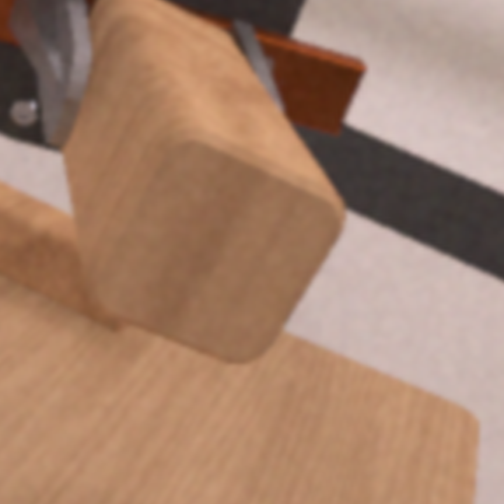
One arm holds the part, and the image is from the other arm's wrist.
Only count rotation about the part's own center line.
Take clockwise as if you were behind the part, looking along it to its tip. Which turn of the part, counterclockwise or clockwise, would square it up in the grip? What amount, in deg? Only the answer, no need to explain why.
Clockwise, 10°

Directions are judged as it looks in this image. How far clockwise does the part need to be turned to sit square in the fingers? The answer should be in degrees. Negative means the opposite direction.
-10

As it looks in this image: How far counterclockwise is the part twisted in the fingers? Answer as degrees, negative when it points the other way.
-10

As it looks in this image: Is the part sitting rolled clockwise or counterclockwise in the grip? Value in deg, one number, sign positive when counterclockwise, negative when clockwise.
-10

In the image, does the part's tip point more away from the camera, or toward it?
Toward
